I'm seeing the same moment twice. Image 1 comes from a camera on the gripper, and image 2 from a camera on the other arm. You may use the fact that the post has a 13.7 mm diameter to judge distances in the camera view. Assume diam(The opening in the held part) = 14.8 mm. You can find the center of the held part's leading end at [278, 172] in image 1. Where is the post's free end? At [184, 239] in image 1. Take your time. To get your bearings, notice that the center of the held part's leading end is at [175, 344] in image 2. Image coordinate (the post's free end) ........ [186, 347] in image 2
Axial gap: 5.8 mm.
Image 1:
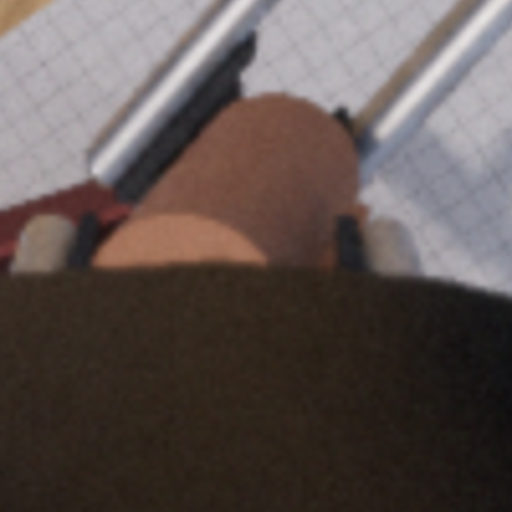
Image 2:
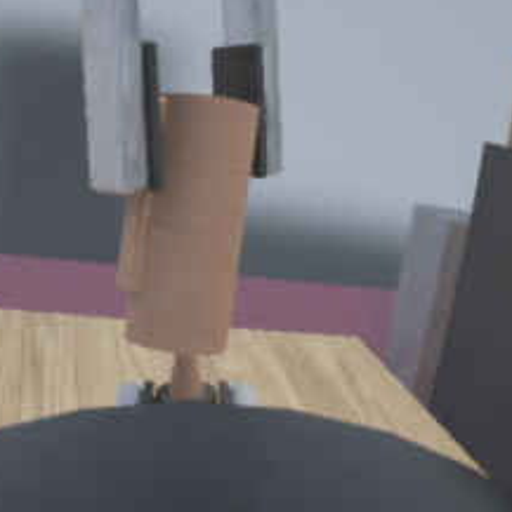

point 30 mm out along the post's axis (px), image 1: [177, 322]
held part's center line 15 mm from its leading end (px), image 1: [250, 214]
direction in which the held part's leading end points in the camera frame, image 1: [0.24, -0.20, 0.95]
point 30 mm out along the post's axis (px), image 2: [186, 196]
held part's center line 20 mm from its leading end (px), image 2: [189, 232]
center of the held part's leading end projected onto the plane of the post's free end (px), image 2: [175, 374]
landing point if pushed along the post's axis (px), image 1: [276, 160]
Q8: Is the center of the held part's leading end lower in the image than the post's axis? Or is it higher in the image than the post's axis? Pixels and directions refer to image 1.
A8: higher
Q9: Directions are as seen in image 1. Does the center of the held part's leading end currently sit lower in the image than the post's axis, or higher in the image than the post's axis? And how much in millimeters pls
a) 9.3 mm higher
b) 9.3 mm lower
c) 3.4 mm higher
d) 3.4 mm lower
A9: a
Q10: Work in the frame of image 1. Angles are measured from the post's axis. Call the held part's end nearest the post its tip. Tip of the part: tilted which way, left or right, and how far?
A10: 12.7° to the right
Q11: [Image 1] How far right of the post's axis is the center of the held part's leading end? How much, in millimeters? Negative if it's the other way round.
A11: 10.5
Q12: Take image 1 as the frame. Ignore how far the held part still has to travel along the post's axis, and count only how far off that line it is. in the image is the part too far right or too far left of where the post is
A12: too far right
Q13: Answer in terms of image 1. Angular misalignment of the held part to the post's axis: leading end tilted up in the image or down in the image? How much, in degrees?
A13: 3.4° up
